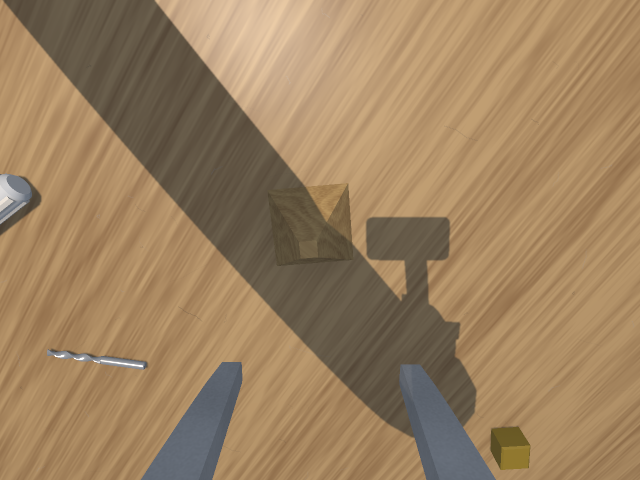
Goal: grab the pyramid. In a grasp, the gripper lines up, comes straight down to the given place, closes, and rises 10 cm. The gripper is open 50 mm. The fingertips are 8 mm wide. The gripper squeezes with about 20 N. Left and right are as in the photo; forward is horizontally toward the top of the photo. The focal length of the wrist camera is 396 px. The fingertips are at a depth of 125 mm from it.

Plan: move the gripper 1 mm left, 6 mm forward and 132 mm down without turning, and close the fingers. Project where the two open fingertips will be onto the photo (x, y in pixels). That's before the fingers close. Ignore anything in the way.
[280, 238] and [359, 239]

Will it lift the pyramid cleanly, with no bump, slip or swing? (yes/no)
yes

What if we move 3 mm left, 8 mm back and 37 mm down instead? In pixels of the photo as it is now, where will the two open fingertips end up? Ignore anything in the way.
[252, 334] and [374, 336]

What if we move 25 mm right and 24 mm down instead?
[321, 332] and [454, 334]

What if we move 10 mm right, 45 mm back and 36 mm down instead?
[287, 411] and [401, 412]

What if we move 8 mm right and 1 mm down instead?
[267, 369] and [424, 371]

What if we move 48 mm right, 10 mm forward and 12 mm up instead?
[401, 365] and [580, 367]

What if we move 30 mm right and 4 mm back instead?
[335, 382] and [492, 385]

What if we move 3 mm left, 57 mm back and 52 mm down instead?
[264, 407] and [367, 409]

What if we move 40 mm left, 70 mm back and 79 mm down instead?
[205, 394] and [295, 396]
